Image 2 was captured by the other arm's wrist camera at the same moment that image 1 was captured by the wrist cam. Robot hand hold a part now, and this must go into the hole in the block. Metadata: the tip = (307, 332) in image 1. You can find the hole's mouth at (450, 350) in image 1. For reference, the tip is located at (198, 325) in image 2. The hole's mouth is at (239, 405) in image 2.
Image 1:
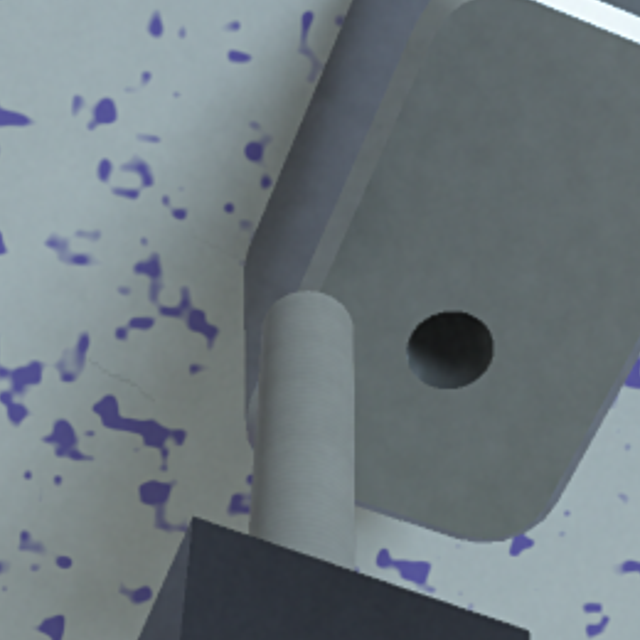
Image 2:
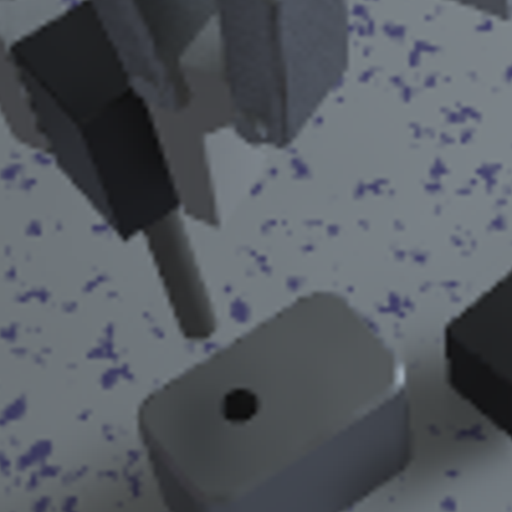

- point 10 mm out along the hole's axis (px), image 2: (231, 372)
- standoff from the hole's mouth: 8.1 mm
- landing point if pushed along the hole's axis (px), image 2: (206, 352)
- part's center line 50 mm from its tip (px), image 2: (125, 121)
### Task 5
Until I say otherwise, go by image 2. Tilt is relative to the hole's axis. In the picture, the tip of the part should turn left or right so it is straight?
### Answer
left
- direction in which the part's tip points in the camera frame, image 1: [0.00, -0.61, 0.79]
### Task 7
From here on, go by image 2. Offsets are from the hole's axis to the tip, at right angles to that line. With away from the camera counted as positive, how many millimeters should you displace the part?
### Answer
-11.7 mm
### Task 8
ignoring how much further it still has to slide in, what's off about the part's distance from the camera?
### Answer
it's too far
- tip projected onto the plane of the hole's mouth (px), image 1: (304, 278)
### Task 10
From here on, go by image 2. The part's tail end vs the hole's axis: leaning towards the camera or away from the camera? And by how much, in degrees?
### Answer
away, 1 degree
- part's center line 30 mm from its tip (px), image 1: (300, 594)
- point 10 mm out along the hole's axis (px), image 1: (462, 419)
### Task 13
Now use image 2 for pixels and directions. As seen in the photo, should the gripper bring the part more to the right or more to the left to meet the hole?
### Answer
It should bring it more to the right.
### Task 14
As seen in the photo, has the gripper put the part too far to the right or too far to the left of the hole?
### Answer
It has put it too far to the left.
